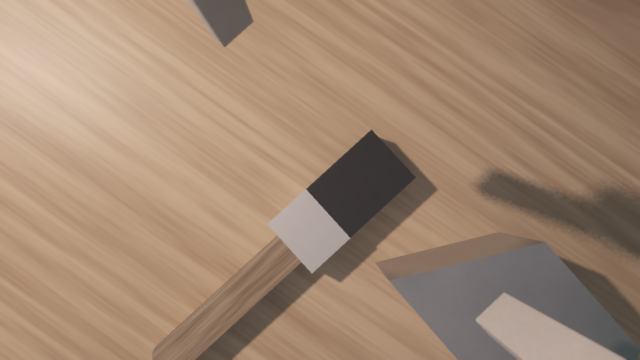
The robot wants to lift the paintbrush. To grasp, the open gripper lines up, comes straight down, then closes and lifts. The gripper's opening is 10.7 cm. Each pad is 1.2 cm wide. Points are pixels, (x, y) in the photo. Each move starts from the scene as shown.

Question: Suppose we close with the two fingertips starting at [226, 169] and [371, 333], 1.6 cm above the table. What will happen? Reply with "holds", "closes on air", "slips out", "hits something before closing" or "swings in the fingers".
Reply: closes on air

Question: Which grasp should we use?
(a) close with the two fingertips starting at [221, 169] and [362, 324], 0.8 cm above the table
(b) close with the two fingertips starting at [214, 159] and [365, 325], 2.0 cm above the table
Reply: (a)

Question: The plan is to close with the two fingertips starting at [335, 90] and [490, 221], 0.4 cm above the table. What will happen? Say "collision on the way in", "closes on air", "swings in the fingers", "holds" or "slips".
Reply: collision on the way in
